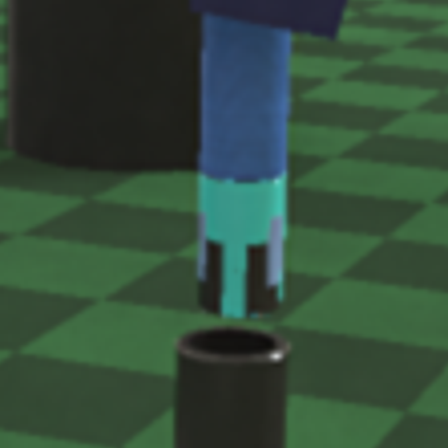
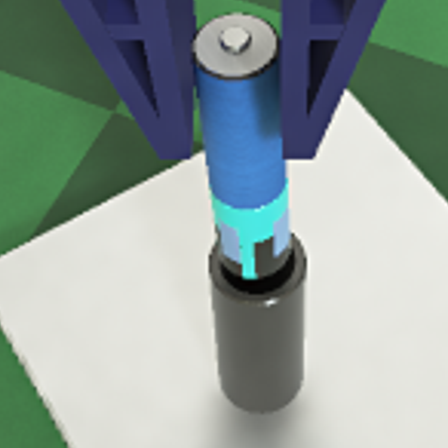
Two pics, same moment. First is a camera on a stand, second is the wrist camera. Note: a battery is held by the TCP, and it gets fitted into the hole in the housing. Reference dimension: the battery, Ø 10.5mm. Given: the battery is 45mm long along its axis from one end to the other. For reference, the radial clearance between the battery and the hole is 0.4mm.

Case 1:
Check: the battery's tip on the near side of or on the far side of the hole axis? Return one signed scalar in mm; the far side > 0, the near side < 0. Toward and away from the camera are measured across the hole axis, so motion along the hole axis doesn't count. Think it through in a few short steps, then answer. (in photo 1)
Photo 1: tip at (239, 306), hole at (232, 342)
Photo 2: tip at (254, 247), hole at (257, 260)
Let g be the gap along the axis, d the offset away from photo 1's camera, and s the offset to the right in photo 1
s ≈ 0.7 mm
In photo 1 it looks 4.5 mm out along the axis: 0.95 g + 0.3 d = 4.5
In photo 2 it looks -0.3 mm across the axis (right is positive): 0.99 d - 0.1 s = -0.3
Solving: g = 4.8 mm, d = -0.2 mm
So: -0.2
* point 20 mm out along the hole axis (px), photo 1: (238, 187)
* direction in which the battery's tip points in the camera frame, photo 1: [-0.05, 0.95, 0.30]
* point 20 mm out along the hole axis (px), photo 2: (254, 183)
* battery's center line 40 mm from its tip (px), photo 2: (237, 66)
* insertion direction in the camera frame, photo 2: [0.00, 0.64, 0.77]
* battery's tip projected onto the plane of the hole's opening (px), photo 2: (255, 264)
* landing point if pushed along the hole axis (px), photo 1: (238, 343)
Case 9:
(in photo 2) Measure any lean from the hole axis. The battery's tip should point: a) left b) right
a
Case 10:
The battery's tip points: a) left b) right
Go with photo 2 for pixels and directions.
b
